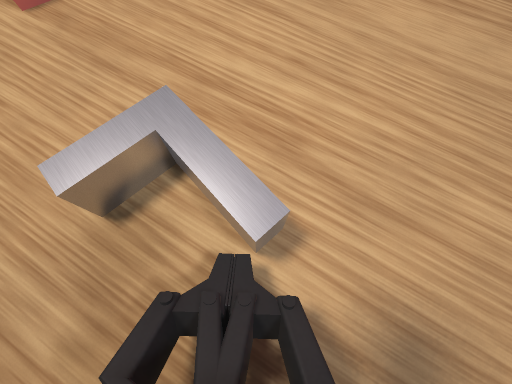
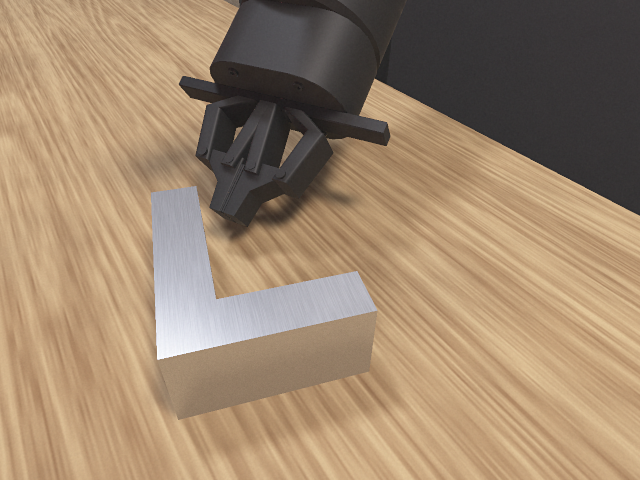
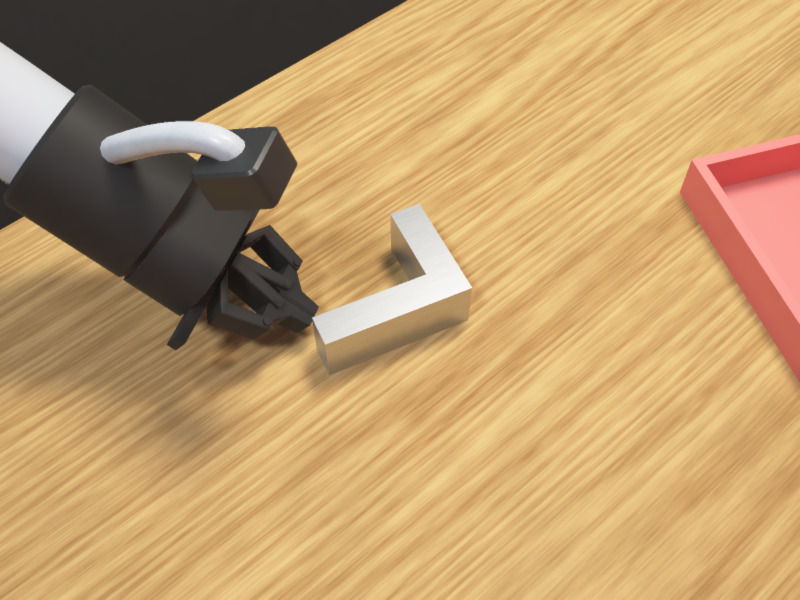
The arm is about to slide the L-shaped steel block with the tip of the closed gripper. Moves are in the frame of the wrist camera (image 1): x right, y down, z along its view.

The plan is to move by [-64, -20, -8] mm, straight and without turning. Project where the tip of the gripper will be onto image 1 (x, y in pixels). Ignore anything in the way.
[79, 222]

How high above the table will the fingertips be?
28 mm

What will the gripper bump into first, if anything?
Nothing
